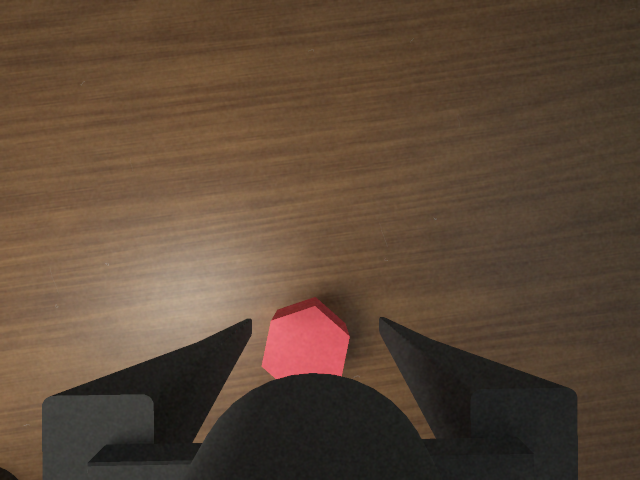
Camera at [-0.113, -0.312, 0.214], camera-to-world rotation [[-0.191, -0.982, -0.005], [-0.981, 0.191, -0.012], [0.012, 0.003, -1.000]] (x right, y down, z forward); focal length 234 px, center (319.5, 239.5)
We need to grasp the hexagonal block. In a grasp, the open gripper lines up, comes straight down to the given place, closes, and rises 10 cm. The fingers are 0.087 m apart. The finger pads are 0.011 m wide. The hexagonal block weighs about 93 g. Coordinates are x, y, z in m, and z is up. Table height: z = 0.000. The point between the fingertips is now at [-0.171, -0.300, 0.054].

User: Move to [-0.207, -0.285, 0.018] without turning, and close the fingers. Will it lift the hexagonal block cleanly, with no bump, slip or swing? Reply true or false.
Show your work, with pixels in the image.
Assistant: Open fingertips: [254, 356] and [358, 355]
Their height above the table: 0.018 m
Way in: clear.
The fingers overlap it by 0.011 m from their tips.
Width at the pads: 0.065 m
Once gripped, the pads press on it about 5° from head-on.
Weight: about 93 g
Center of mass: [306, 343], 0.010 m horizontally from the middle of where it's gripped
The pads can hold that.
Answer: true
